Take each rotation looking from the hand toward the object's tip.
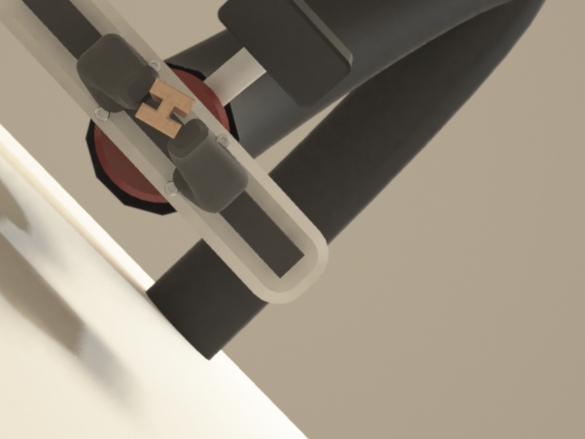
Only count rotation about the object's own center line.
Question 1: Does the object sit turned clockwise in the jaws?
Yes
